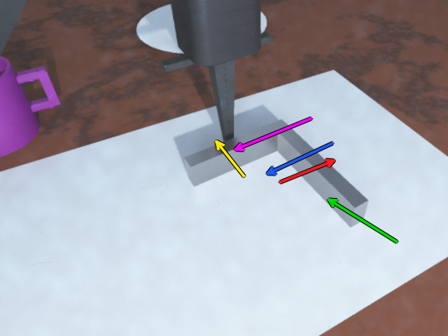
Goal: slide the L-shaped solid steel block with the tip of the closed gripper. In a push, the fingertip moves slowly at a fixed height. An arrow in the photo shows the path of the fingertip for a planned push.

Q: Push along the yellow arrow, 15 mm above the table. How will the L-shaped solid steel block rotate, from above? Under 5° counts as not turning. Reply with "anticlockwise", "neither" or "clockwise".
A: clockwise
